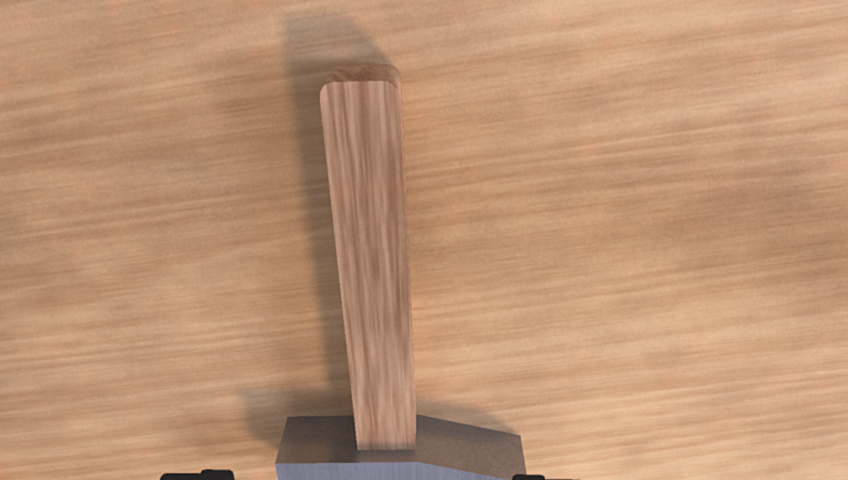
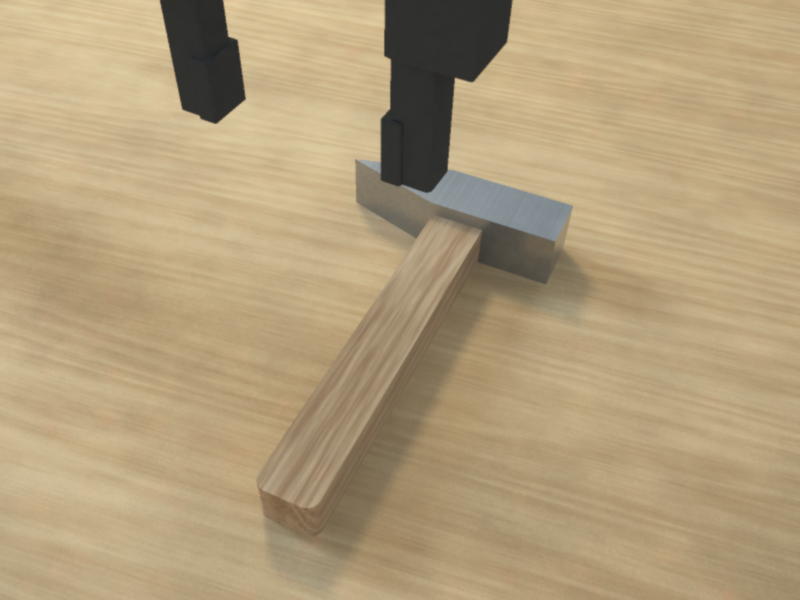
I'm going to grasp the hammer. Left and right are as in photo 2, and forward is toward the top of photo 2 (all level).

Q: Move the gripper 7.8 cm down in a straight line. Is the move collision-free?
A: Yes
